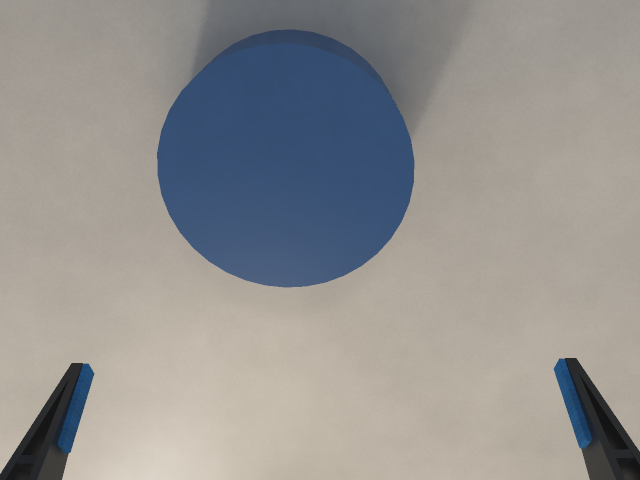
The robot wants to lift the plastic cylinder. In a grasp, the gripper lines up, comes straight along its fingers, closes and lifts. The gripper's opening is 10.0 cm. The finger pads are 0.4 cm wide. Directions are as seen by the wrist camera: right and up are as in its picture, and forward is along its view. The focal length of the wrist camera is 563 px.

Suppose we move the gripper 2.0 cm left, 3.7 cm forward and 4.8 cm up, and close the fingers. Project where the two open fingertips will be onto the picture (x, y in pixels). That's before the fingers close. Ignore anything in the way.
[74, 166] and [429, 162]

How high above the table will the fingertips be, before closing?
1.9 cm

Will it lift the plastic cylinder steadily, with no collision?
Yes.

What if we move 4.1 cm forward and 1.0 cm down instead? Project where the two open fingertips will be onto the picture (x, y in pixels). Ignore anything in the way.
[149, 371] and [496, 367]

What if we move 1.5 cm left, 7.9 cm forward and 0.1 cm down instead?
[139, 320] and [420, 317]
